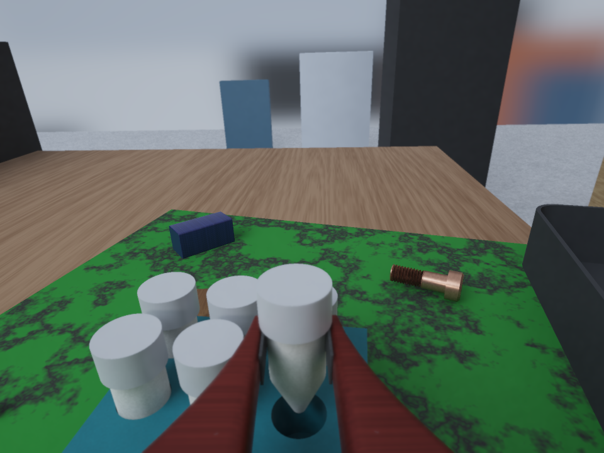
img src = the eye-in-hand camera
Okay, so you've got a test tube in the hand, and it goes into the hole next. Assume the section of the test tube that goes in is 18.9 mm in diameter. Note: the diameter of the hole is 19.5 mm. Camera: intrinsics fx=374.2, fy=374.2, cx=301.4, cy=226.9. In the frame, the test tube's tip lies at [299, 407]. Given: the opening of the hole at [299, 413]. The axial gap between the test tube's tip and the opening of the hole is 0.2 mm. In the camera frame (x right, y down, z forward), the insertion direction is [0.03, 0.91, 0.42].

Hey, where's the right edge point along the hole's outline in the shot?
[326, 411]
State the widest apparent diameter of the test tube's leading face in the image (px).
13 px
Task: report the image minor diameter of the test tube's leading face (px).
11 px
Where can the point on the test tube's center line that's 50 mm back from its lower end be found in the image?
[294, 288]
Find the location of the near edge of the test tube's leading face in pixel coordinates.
[299, 413]
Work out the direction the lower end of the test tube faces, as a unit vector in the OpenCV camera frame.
[0.03, 0.91, 0.42]
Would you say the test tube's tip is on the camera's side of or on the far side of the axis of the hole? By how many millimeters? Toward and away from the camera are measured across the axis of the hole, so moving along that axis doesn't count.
Far side, 2.3 mm
